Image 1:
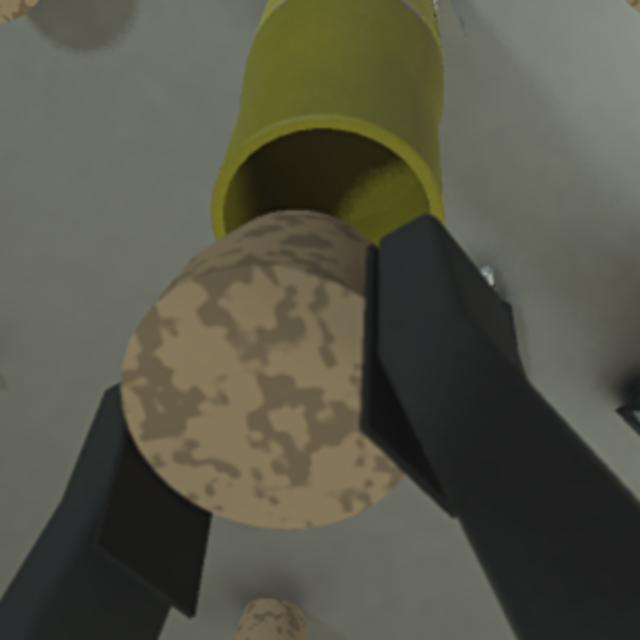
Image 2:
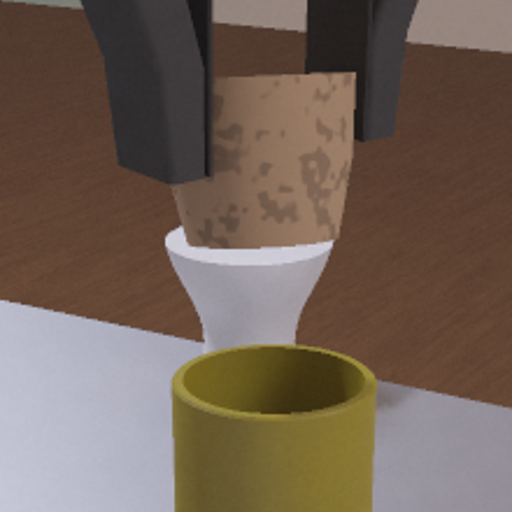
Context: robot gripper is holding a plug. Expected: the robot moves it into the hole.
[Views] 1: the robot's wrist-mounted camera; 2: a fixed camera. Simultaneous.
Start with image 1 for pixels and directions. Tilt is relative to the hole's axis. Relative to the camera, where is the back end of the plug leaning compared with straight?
Toward the camera
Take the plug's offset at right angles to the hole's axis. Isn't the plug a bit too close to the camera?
Yes
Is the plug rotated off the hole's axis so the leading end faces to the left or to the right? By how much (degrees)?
Right, 3°
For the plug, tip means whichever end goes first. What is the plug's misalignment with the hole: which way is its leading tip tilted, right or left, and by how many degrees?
Right, 3 degrees
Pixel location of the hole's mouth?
[326, 222]
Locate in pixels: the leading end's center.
[300, 302]
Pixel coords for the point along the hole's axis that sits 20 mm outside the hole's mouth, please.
[315, 311]
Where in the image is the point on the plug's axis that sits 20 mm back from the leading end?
[275, 389]
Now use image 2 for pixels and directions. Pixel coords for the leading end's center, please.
[262, 240]
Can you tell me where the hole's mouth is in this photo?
[274, 378]
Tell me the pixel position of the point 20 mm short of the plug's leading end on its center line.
[256, 101]
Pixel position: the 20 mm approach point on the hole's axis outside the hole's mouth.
[274, 252]
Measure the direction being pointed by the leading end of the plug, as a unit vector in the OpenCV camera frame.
[0.04, 0.96, 0.29]
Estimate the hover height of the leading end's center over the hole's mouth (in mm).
21 mm
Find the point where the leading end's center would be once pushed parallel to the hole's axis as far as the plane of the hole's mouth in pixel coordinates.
[262, 373]
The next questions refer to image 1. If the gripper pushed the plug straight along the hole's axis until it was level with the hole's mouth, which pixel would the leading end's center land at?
[314, 208]
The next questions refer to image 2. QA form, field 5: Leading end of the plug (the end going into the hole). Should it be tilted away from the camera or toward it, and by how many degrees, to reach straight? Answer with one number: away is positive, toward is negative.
11°
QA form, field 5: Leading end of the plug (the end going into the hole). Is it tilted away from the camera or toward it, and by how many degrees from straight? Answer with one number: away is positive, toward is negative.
-11°
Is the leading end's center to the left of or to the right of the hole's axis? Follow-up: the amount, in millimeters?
Left, 2 mm
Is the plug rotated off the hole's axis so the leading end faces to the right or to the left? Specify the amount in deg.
Right, 3°
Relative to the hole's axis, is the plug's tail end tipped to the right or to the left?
Left
